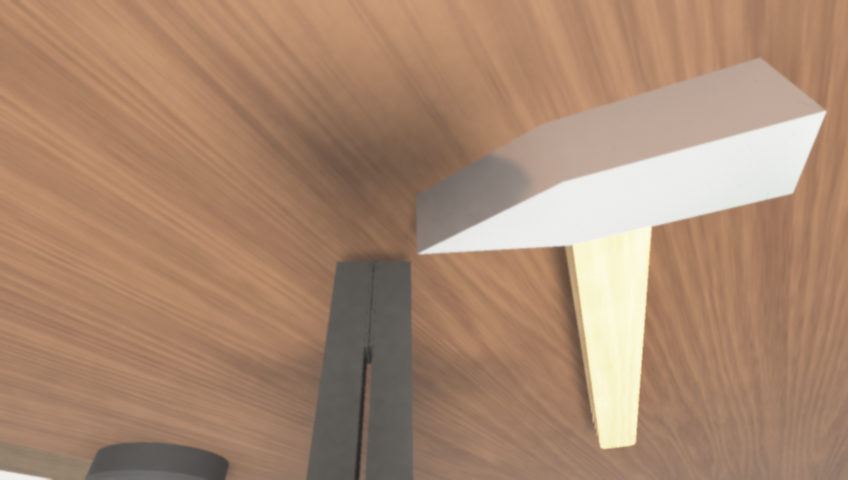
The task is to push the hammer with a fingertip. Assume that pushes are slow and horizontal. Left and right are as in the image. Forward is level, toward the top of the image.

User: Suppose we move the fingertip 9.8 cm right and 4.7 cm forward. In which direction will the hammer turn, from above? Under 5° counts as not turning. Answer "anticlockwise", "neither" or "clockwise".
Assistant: clockwise
